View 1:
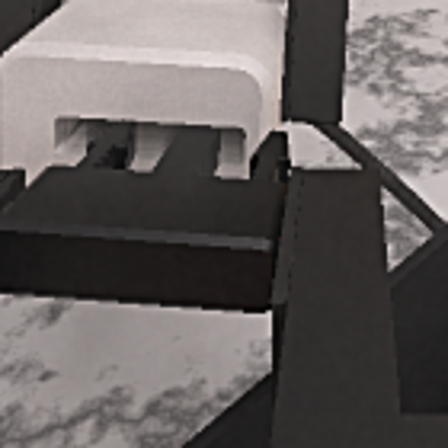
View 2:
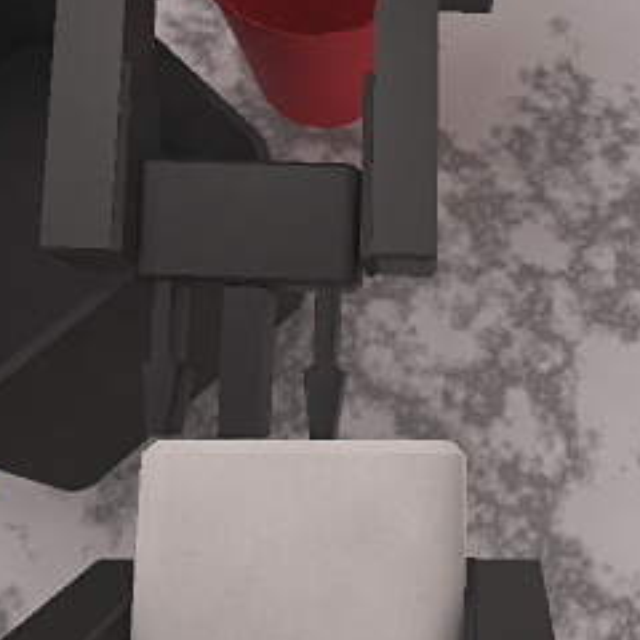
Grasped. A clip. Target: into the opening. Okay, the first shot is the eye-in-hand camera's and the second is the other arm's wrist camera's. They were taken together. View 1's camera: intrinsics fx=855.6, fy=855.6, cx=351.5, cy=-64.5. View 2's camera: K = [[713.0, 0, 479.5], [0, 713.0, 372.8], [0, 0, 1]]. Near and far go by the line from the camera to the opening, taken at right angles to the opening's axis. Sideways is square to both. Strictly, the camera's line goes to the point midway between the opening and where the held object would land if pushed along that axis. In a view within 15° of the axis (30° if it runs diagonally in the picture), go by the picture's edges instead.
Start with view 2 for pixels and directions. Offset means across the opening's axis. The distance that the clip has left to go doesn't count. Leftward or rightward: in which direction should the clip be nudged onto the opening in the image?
Rightward
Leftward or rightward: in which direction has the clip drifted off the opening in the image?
Leftward
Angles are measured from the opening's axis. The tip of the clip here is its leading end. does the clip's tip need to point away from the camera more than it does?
no
